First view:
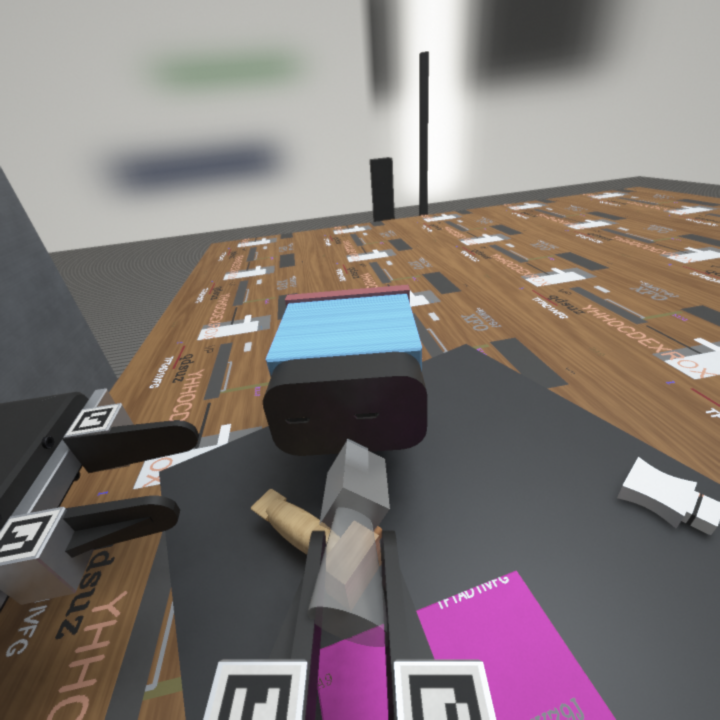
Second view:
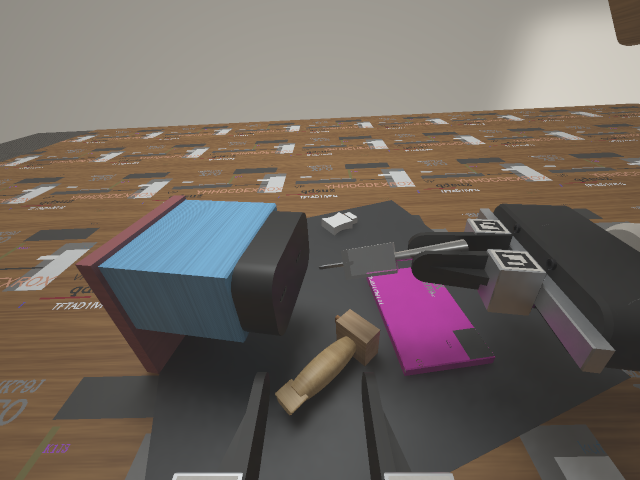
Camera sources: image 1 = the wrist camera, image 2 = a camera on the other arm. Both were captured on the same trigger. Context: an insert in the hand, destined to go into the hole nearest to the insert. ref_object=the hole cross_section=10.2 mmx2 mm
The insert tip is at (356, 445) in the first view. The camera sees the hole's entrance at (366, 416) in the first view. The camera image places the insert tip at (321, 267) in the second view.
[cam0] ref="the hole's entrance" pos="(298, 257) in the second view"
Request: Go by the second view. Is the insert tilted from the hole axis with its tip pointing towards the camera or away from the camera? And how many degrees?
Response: away, 9.0°

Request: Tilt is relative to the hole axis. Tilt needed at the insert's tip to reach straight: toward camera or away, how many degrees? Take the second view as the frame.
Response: Toward, 9.0°

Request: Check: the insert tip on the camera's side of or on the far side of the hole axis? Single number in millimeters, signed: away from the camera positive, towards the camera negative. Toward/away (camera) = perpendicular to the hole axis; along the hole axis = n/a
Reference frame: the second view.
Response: -1.7

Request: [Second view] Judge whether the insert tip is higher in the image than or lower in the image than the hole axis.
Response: lower

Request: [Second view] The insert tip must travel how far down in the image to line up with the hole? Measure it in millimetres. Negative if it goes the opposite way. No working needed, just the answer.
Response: -4.9

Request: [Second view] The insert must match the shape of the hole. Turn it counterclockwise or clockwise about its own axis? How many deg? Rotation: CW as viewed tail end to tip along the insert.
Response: counterclockwise, 33.5°

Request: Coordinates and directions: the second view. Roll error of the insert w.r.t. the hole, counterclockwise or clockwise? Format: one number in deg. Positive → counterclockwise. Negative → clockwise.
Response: -33.5

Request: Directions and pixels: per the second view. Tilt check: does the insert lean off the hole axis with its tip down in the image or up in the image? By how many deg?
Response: down, 12.1°

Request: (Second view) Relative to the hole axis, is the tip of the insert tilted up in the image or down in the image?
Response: down
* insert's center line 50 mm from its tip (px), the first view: (353, 538)
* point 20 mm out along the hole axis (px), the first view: (367, 449)
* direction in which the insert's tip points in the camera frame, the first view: [0.01, -0.30, 0.95]
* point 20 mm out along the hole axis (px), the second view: (332, 259)
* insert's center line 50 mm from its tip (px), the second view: (412, 254)
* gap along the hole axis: 14.4 mm
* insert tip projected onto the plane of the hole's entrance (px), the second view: (296, 265)
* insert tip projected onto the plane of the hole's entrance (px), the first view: (357, 421)
